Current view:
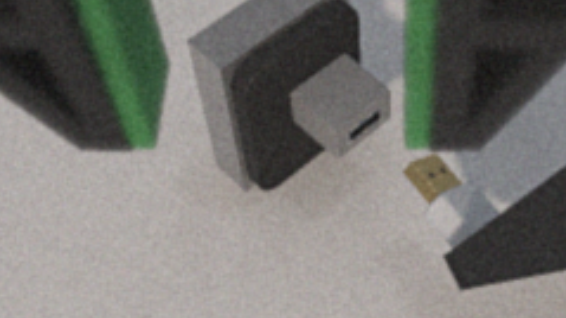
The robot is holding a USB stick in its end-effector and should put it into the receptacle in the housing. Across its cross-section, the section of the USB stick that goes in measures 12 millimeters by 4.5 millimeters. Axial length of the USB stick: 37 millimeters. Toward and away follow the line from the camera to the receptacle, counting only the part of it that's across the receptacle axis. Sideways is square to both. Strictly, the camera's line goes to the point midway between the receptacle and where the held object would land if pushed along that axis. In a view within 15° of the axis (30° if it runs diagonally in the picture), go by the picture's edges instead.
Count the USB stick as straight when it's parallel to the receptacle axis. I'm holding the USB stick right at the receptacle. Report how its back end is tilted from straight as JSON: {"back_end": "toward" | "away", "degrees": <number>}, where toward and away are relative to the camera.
{"back_end": "away", "degrees": 8}
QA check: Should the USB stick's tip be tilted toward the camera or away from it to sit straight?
The tip should be tilted 8° away from the camera.
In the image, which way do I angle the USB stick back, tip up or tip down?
Tip down
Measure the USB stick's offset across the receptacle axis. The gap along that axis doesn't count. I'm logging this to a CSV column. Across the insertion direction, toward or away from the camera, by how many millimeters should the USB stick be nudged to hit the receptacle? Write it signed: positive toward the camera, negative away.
-4.4
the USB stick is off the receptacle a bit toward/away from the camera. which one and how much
toward, 4.4 mm
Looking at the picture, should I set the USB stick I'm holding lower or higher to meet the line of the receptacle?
lower
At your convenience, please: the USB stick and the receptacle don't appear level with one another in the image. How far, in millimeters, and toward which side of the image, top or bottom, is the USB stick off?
Toward the top, 1.9 mm
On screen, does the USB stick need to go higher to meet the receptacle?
No
